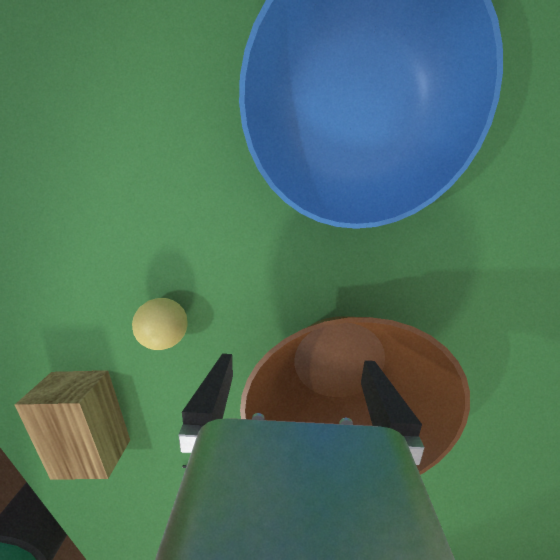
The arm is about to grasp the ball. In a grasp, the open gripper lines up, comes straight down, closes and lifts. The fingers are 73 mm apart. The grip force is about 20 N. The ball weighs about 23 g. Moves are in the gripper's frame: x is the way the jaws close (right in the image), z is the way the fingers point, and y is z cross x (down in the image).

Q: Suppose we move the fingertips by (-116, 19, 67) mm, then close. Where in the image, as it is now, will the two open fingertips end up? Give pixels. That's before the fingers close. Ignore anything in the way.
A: (102, 324) and (193, 328)

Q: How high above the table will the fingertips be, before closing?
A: 26 mm

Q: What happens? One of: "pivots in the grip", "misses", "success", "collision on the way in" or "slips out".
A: success
